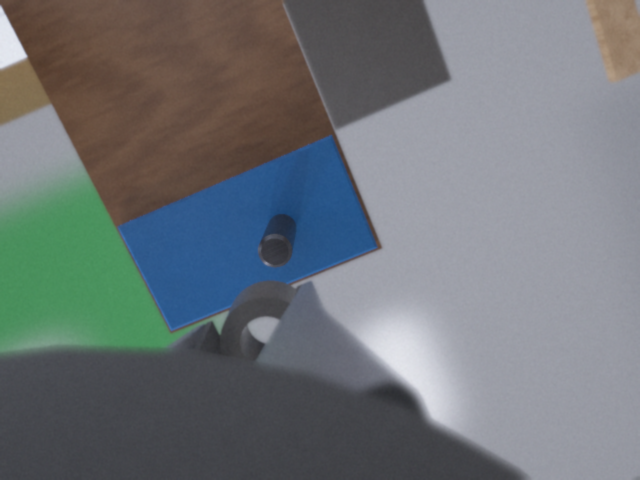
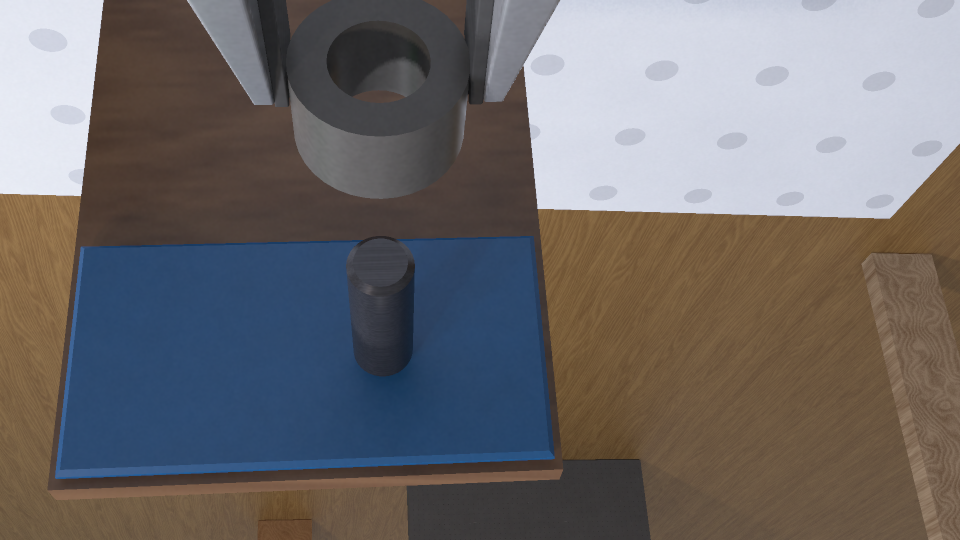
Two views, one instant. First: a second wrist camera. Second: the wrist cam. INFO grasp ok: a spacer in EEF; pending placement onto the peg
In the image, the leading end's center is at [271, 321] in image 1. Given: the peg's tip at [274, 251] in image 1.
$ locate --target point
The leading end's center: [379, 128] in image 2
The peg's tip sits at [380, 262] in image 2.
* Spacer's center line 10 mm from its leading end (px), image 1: [267, 339]
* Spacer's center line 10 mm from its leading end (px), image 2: [378, 70]
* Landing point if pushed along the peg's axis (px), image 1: [283, 267]
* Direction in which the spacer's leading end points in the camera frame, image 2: [-0.07, 0.48, 0.88]
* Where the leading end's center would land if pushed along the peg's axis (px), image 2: [383, 294]
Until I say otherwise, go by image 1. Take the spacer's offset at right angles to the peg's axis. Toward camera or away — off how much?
4 mm away from the camera.
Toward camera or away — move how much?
4 mm toward the camera.
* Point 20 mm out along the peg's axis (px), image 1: [268, 272]
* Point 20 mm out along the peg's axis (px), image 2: [378, 188]
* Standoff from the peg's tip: 41 mm
